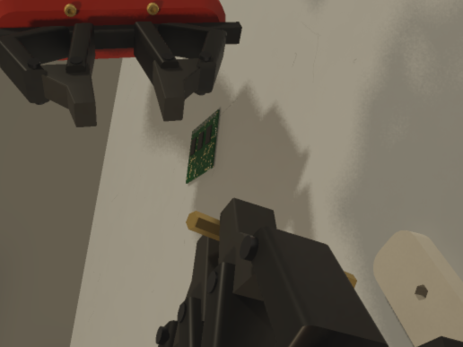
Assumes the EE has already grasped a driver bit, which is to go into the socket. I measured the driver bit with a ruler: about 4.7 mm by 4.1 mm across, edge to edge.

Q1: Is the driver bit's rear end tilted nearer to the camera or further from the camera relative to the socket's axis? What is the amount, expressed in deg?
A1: nearer, 13 degrees
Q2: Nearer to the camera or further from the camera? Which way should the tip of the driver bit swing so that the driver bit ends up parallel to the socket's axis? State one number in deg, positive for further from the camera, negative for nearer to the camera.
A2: -13
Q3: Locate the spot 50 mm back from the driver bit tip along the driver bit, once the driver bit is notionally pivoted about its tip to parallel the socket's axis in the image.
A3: (198, 251)
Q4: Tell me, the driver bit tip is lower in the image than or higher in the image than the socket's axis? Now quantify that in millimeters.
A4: lower, 1 mm
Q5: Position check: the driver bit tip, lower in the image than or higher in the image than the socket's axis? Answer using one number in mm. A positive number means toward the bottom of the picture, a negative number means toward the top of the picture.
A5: +1
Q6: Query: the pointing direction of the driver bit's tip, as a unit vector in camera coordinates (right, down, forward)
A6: [0.78, 0.32, 0.54]
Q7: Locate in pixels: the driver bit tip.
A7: (351, 282)
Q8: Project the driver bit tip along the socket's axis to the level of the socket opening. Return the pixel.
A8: (418, 295)
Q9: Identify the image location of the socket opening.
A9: (421, 292)
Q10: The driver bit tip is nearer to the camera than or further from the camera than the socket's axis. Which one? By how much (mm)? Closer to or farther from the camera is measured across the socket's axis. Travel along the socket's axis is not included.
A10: further, 1 mm
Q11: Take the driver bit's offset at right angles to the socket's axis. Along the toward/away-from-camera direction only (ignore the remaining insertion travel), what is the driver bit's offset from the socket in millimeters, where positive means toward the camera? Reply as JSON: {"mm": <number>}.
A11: {"mm": -1}
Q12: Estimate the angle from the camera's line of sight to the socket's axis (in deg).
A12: 43 degrees
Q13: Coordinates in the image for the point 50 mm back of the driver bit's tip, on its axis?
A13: (227, 233)
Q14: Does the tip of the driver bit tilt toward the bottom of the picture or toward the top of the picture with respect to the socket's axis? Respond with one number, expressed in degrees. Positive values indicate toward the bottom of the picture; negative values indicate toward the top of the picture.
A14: +7
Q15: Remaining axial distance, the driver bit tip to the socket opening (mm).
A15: 26 mm
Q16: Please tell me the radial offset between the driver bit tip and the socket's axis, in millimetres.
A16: 2 mm
